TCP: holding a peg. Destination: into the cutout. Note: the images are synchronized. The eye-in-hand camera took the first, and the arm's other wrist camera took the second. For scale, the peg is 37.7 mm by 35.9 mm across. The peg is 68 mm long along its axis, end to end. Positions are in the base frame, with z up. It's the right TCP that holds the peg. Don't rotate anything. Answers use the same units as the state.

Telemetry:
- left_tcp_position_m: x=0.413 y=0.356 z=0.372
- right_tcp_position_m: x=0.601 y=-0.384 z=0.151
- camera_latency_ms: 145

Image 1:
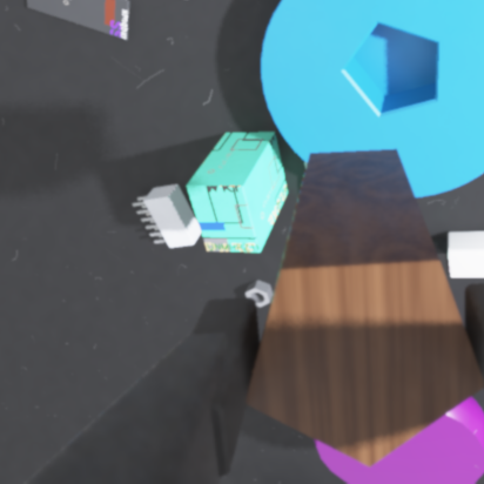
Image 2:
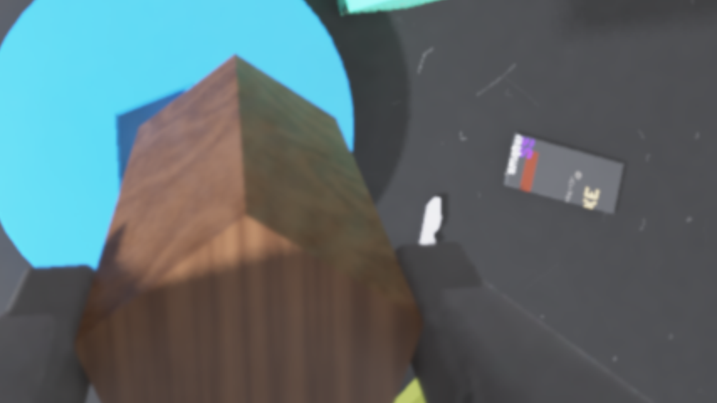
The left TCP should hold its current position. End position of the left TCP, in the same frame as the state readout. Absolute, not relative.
x=0.413 y=0.356 z=0.372
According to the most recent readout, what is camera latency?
145 ms
